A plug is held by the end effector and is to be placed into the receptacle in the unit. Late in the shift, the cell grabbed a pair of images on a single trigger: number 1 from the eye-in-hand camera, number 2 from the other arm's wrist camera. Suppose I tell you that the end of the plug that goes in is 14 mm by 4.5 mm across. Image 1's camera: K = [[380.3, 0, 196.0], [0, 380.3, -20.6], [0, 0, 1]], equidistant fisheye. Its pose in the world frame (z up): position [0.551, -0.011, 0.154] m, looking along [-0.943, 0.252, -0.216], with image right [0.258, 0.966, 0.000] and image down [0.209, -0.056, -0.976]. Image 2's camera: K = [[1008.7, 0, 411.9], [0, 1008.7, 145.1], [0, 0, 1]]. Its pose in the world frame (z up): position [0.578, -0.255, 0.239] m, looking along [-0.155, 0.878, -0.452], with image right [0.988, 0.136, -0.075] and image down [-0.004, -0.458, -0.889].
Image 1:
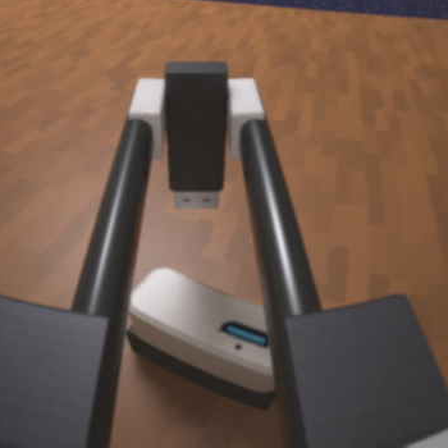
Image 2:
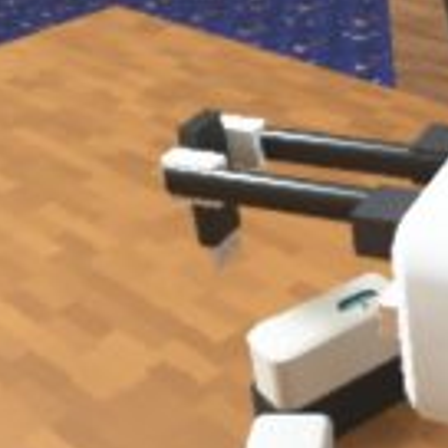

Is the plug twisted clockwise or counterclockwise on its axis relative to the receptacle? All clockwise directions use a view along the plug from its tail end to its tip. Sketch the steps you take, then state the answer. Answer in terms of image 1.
Across its tip, its midline runs from (174, 204) to (218, 204)
Matched to the receptacle, that would run from (177, 196) to (215, 211)
So it's rolled about 30° counterclockwise
=> counterclockwise
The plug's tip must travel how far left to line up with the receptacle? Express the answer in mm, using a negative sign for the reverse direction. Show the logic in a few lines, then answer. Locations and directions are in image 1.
Tip at (196, 204), receptacle at (246, 333)
Gap along the axis ≈ 17.9 mm
Pushed straight in, it lands at (196, 237)
Its miss has a component of 57.2 px left
Scale that way ≈ 3.24 px/mm
Offset = 57.2 / 3.24 = 17.7 mm
=> -17.7
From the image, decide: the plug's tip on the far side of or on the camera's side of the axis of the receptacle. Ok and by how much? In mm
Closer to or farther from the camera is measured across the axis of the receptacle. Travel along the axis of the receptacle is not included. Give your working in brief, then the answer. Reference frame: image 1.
Image 1: tip at (196, 204), receptacle at (246, 333)
Image 2: tip at (225, 257), receptacle at (356, 299)
Let g be the gap along the axis, d the offset away from image 1's camera, and s the offset to the right in image 1
s ≈ -17.7 mm
In image 1 it looks 38.6 mm out along the axis: 0.42 g + 0.89 d + 0.16 s = 38.6
In image 2 it looks 19.0 mm out along the axis: 0.82 g + 0.33 d + 0.47 s = 19.0
Solving: g = 18.0 mm, d = 38.1 mm
=> far side, 38.1 mm
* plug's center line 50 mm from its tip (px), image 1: (196, 67)
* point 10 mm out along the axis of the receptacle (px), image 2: (353, 274)
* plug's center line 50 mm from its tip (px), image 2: (199, 121)
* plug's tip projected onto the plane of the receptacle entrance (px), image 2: (233, 302)
